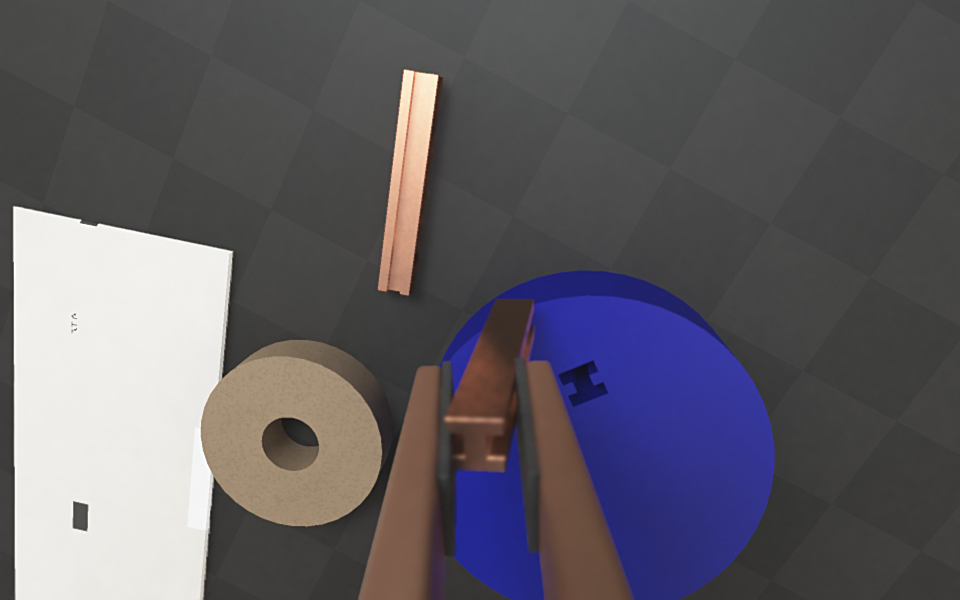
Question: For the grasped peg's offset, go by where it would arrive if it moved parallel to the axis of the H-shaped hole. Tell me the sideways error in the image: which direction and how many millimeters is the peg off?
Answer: Left, 14 mm

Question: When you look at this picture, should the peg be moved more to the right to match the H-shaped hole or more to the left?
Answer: right

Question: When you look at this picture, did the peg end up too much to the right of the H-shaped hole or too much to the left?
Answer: left

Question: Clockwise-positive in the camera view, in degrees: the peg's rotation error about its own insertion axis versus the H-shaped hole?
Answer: 23°

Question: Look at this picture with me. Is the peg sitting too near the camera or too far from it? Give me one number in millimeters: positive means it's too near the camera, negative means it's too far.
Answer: +18 mm

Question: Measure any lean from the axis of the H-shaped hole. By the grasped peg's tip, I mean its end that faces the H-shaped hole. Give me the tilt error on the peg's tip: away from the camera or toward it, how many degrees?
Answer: Toward the camera, 3°

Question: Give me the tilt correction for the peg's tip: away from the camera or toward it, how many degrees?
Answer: Away from the camera, 3°

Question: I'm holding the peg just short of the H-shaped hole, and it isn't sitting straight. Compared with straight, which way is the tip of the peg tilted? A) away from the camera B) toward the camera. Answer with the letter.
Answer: B

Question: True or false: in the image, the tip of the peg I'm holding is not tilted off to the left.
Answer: True
